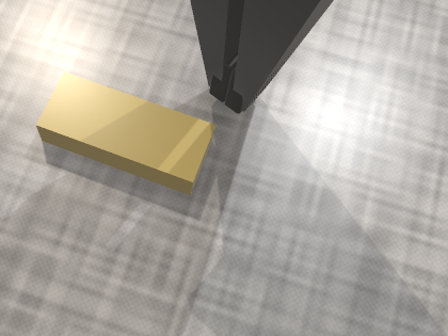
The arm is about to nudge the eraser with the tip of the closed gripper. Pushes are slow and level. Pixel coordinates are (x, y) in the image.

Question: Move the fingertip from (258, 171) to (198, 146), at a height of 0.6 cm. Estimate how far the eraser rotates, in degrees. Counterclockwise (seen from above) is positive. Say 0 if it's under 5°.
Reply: 0
